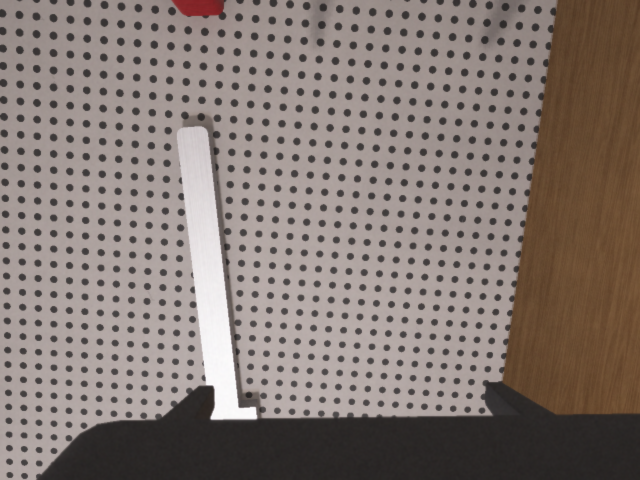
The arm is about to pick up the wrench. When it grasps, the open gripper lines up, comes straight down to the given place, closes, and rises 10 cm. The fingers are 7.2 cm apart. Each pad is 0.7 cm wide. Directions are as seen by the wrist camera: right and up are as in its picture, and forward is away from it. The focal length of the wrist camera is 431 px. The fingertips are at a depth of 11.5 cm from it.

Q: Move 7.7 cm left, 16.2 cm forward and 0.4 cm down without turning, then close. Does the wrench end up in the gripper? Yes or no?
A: Yes
